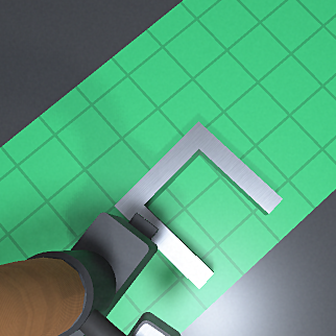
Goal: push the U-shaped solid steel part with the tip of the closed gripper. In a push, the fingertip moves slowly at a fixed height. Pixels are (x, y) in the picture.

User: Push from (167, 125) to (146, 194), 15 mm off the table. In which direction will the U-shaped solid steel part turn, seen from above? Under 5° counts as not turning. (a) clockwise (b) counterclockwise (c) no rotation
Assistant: b
